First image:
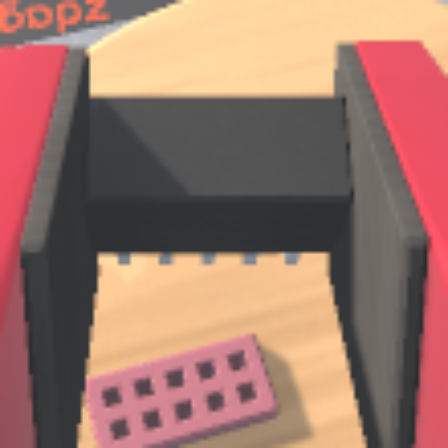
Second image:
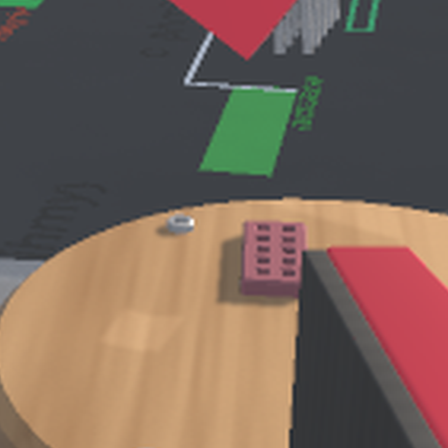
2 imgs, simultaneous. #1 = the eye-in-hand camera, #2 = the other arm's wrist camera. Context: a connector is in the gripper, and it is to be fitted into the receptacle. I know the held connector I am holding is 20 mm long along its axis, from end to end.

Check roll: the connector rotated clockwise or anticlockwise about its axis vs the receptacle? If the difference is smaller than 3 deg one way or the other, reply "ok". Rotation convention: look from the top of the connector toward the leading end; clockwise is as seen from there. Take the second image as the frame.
clockwise
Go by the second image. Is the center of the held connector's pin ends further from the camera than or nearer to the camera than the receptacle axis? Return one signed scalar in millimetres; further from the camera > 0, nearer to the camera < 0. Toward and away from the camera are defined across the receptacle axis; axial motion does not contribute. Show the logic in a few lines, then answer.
The second image: leading end at (308, 35), receptacle at (275, 249)
The first image: leading end at (207, 239), receptacle at (180, 394)
Let g be the gap along the axis, d the offset away from the second image's camera, and s the offset to the right in the second image
s ≈ 2.5 mm
In the second image it looks 27.7 mm out along the axis: 0.9 g + 0.44 d = 27.7
In the first image it looks 2.4 mm across the axis (right is positive): -0.97 d - 0.22 s = 2.4
Solving: g = 32.3 mm, d = -3.0 mm
Final answer: -3.0
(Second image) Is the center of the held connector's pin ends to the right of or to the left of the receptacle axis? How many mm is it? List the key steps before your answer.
Leading end at (308, 35), receptacle at (275, 249)
Gap along the axis ≈ 32.3 mm
Pushed straight in, it lands at (292, 260)
Its miss has a component of 18.4 px to the right
Scale that way ≈ 7.27 px/mm
Offset = 18.4 / 7.27 = 2.5 mm
Final answer: 2.5 mm right
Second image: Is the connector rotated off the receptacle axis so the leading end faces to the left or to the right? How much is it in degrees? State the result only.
6 deg right
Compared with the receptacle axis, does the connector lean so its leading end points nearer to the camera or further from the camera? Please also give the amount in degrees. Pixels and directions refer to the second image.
0 deg
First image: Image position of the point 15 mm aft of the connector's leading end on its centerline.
(215, 173)
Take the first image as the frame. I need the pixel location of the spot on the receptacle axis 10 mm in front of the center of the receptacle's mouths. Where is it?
(180, 363)
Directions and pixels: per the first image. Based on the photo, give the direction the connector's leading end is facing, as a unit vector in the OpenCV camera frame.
[-0.03, 0.48, 0.88]
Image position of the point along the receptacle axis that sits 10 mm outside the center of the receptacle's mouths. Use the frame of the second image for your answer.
(279, 184)
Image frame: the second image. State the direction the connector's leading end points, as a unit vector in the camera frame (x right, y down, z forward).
[0.13, 0.90, 0.41]
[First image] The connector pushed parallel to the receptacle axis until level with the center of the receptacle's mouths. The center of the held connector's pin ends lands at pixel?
(202, 365)
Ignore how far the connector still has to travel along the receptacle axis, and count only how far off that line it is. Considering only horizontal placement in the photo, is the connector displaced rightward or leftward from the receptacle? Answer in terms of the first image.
It's displaced rightward.
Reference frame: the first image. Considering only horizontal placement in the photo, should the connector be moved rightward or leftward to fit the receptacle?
It should be moved leftward.
